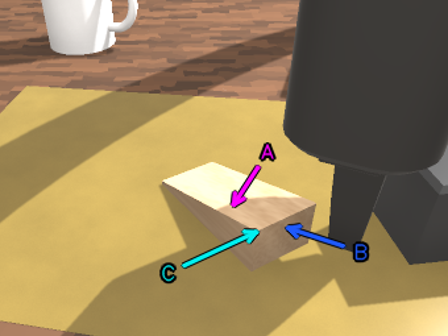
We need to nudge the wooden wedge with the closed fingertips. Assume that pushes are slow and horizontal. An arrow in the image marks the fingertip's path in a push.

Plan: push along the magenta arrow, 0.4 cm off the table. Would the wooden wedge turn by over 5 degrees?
Yes
